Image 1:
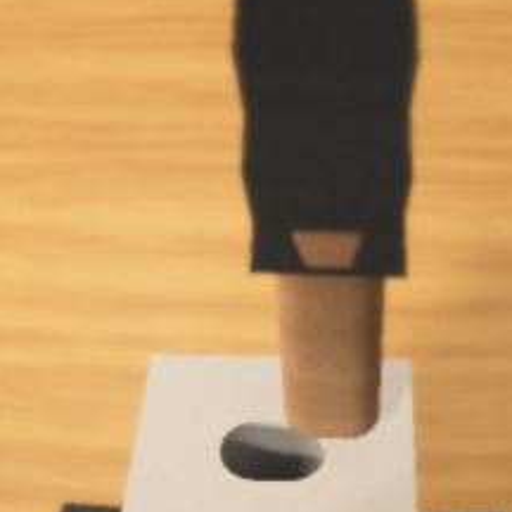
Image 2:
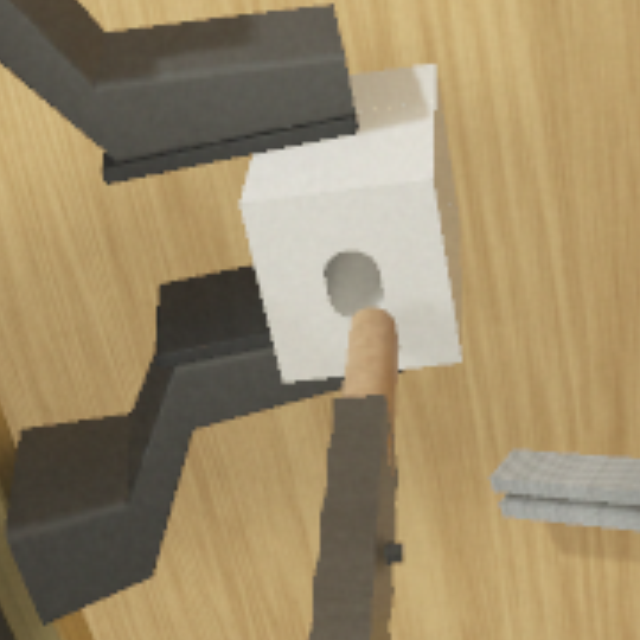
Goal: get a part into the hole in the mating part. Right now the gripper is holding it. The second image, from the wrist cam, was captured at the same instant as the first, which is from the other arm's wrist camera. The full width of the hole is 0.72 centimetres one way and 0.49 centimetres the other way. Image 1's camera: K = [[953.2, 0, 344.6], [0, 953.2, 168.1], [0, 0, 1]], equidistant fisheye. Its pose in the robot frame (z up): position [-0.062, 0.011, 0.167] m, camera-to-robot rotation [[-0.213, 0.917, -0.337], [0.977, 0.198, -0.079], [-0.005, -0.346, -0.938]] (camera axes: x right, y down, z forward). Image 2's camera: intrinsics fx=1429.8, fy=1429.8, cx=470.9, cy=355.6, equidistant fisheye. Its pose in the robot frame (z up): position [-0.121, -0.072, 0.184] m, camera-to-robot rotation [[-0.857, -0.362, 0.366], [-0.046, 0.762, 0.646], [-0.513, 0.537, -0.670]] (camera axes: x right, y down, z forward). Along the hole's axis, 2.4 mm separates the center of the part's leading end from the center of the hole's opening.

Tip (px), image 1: (331, 415)
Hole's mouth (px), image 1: (272, 450)
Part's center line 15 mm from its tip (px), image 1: (330, 248)
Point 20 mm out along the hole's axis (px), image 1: (253, 228)
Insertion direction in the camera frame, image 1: [0.00, 0.79, 0.61]
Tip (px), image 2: (374, 335)
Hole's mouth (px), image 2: (354, 285)
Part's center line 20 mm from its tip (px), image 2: (363, 479)
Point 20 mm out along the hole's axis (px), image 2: (339, 421)
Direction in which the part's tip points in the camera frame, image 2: [-0.01, -0.56, 0.83]
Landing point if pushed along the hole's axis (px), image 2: (376, 320)
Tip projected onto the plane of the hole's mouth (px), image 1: (332, 436)

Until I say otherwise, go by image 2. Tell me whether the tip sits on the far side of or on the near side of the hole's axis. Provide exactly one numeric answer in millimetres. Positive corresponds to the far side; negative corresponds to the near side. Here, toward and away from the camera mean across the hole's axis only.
4

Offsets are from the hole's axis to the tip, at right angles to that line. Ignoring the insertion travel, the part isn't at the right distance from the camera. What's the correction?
Bring it closer to the camera.

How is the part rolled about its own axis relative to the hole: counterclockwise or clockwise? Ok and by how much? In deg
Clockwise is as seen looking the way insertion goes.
2 degrees clockwise

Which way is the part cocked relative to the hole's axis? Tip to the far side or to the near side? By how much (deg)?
0 degrees

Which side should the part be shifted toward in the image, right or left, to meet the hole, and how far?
Left, 2 mm

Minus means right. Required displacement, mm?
2 mm

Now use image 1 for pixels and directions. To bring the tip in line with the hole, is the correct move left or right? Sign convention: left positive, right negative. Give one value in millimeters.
4

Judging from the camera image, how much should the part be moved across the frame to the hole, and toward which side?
4 mm toward the left
